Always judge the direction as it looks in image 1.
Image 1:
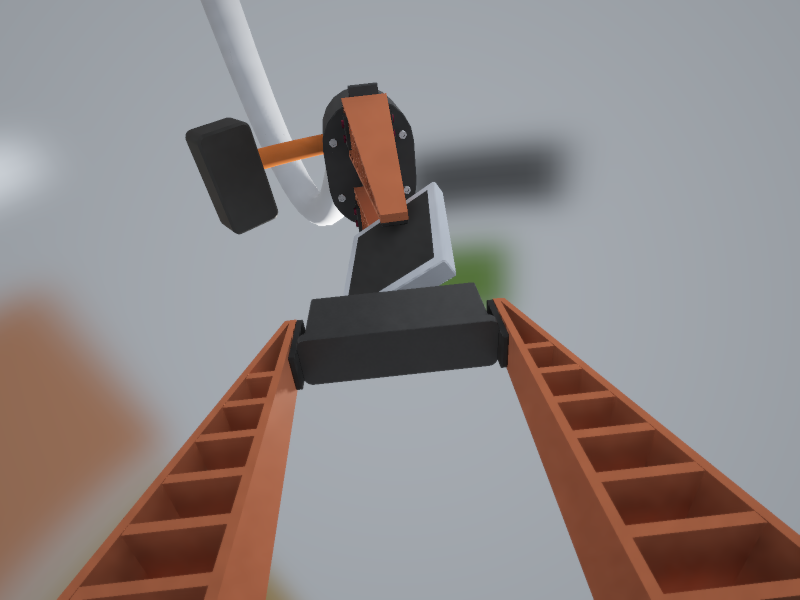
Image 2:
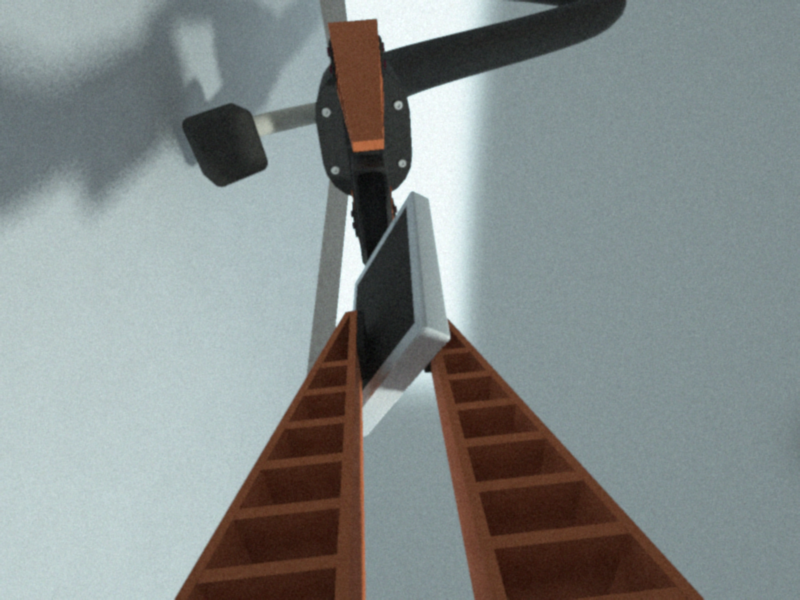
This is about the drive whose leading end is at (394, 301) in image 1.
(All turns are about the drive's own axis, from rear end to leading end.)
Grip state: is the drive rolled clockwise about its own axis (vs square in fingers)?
No
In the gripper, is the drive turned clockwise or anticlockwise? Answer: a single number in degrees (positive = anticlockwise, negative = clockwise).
32
